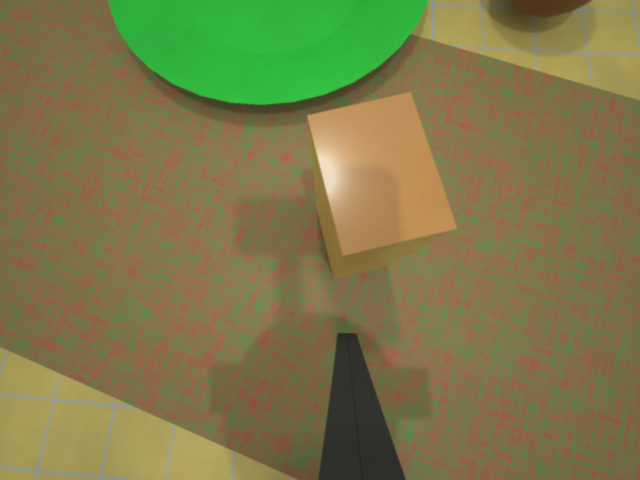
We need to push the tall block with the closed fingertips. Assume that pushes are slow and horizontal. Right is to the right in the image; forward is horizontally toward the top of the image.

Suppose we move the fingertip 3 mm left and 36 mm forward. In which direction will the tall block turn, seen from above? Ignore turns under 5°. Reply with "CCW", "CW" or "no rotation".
CW

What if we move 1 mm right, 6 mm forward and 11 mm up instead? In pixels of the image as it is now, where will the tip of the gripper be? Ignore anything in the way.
[349, 328]

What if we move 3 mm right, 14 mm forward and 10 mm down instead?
[350, 307]
